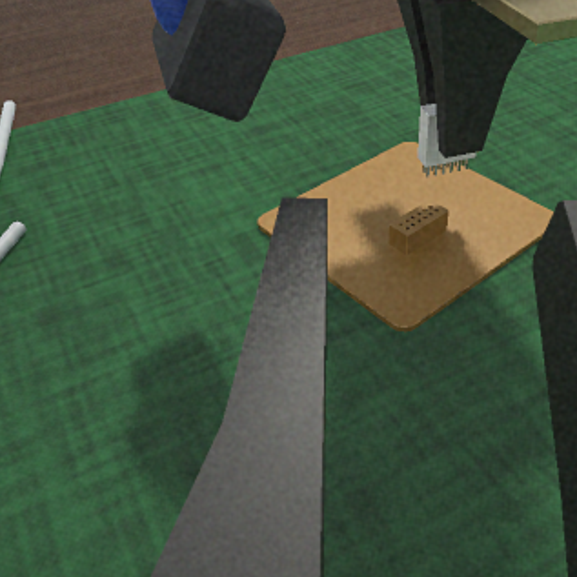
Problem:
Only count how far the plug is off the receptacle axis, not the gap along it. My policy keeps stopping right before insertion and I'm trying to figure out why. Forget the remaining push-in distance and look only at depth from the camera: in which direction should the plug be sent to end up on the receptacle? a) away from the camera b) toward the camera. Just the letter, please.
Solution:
b
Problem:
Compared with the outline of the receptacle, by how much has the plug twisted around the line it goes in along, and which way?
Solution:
Clockwise, 24°.
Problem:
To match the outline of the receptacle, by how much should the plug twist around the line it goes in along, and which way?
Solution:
Anticlockwise, 24°.
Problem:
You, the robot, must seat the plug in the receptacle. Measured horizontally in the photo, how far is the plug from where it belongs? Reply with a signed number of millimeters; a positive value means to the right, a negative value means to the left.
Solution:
+9.2 mm
